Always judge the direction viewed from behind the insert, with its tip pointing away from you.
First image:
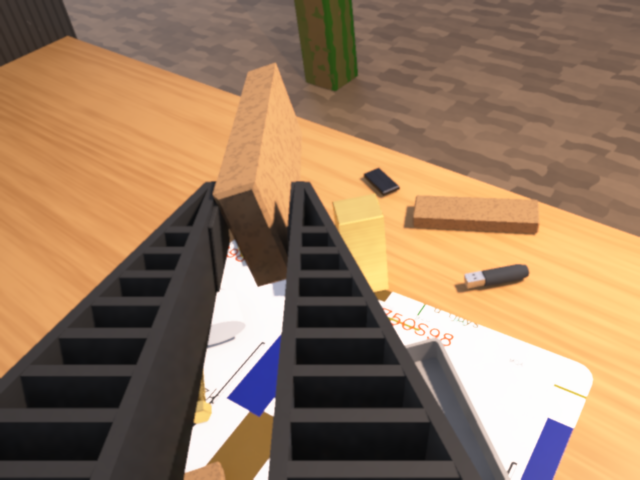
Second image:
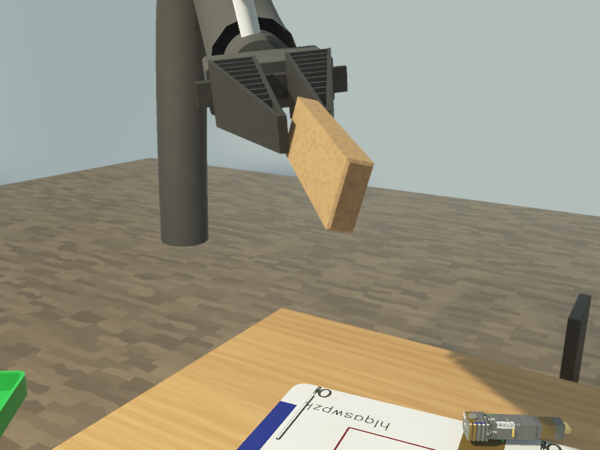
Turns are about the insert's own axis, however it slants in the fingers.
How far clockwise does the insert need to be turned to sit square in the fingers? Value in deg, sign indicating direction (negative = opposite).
+19

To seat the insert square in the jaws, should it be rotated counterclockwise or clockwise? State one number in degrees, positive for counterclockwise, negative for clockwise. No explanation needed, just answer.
-19
